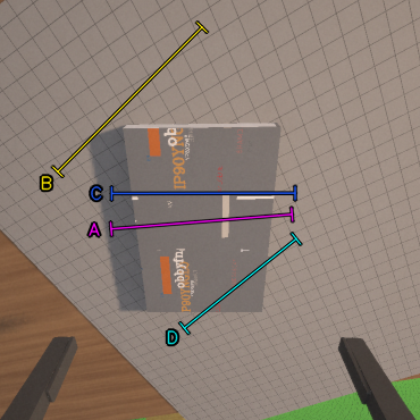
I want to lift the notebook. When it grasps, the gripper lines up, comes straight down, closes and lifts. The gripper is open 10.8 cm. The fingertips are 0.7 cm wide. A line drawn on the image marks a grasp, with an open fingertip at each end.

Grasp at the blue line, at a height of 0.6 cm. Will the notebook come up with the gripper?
Yes.
